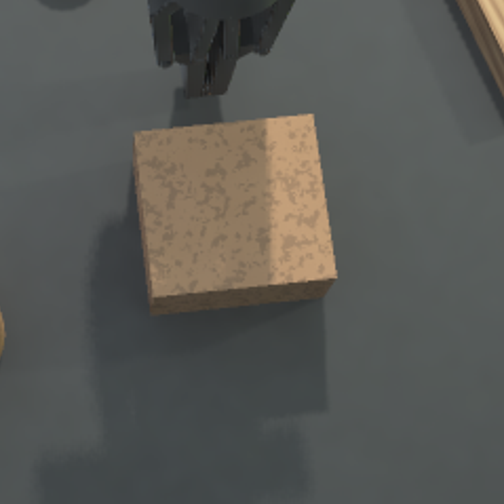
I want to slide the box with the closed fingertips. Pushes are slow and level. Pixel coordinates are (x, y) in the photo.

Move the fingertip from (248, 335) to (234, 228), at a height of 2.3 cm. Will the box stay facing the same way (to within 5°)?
Yes
